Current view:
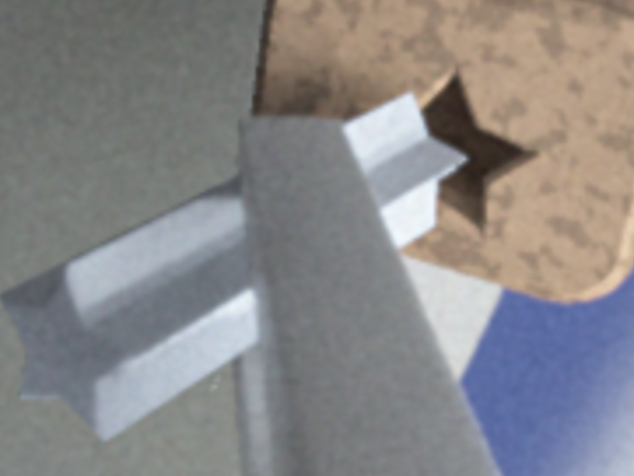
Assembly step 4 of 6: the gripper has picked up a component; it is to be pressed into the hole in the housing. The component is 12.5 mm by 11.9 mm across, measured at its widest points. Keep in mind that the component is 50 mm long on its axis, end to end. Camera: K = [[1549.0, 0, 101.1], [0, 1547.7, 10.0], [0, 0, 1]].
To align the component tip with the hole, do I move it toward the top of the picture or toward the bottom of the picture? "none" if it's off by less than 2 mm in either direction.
none
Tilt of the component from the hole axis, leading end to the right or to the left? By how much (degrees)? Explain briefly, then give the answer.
Leading end at (405, 158)
50 mm back along its center line: (62, 353)
If it were straight, that would be at (185, 451)
The difference has a component of 136.5 px to the left
At about 13.9 px/mm, that's 136.5 / 13.9 = 9.8 mm
Its rear end leans asin(9.8 / 50) = 11° that way, so its leading end points to the right
Answer: right, 11°
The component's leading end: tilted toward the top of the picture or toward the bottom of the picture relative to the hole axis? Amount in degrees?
down, 5°
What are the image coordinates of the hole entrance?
(439, 155)
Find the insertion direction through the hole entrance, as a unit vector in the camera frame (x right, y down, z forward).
[0.45, -0.31, 0.84]
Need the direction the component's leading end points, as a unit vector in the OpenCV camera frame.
[0.62, -0.19, 0.76]
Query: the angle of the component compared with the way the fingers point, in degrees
38°
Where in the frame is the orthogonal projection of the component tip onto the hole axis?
(431, 166)
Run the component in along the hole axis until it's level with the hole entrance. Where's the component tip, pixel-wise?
(413, 146)
